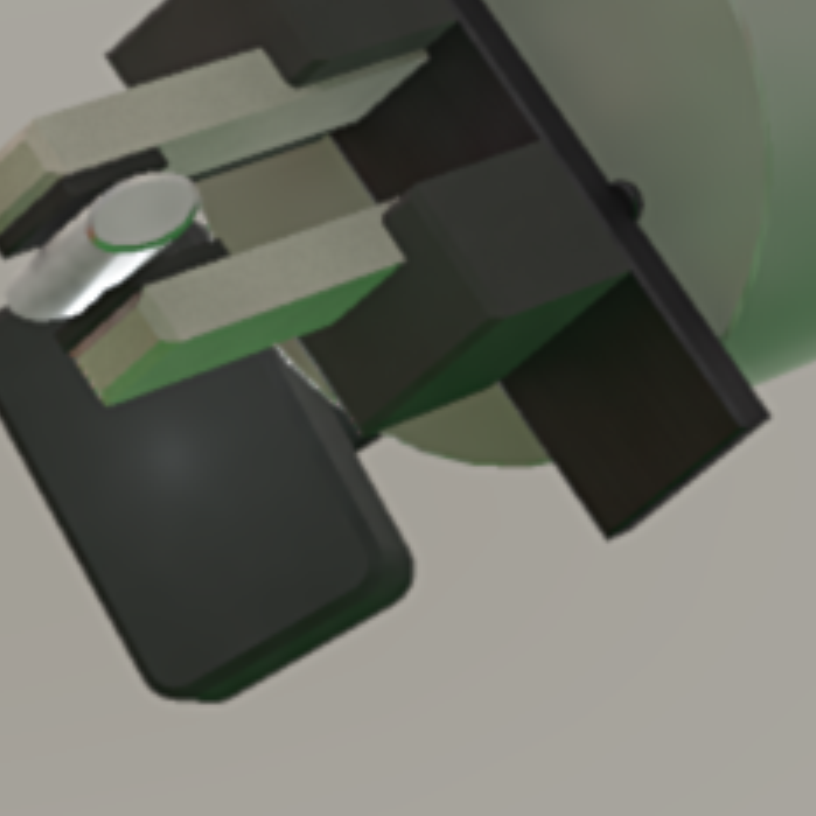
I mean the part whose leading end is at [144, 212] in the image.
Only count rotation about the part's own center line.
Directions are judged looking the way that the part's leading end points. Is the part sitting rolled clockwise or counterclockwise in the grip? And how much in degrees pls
10° counterclockwise

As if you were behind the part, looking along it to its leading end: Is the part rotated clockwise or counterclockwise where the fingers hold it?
counterclockwise
